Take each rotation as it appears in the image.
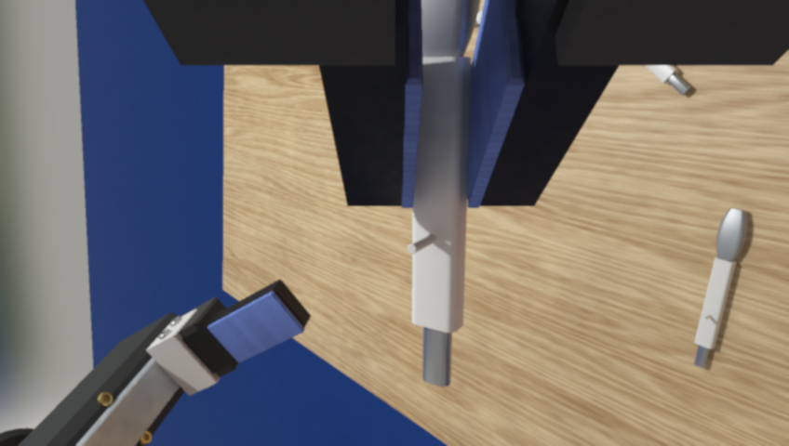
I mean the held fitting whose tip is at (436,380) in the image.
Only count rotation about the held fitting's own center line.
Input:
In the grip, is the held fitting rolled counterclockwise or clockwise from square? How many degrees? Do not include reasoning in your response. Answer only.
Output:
clockwise, 31°
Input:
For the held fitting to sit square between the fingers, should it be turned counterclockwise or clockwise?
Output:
counterclockwise
